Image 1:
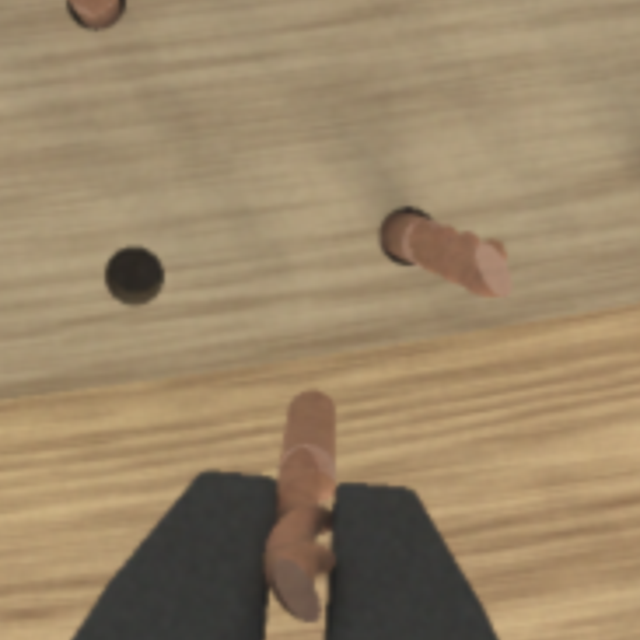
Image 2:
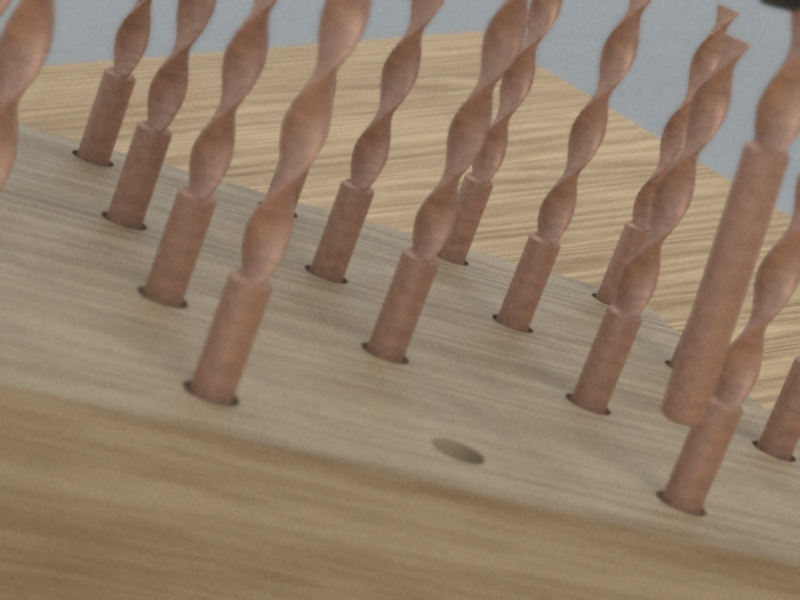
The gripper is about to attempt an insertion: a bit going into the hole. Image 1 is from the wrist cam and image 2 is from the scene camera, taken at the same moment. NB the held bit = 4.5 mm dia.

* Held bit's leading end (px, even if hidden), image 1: (312,413)
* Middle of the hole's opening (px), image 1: (134,276)
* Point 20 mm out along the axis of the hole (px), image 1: (131,293)
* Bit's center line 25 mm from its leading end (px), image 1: (307,465)
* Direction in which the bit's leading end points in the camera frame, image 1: [-0.03, 0.10, 0.99]
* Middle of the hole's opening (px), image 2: (458,451)
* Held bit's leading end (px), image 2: (680,419)
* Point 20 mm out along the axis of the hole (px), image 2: (526,276)
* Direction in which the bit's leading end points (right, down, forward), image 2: [-0.25, 0.93, 0.28]
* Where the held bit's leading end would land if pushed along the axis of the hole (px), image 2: (630,539)
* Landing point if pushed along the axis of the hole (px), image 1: (300,393)

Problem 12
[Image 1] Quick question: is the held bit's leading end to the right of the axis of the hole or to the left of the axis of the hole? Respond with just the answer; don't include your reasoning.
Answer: Right

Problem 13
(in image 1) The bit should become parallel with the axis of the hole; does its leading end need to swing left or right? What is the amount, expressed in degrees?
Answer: 6 degrees left

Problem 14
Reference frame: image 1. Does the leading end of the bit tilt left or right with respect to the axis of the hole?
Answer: Right

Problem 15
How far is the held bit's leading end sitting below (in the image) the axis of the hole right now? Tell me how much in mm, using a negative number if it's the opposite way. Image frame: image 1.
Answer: 11.8

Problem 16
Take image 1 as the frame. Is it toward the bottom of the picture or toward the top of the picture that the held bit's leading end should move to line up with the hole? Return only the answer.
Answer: Up

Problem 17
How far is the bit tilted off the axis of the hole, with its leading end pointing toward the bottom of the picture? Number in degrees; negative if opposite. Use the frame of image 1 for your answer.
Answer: -1
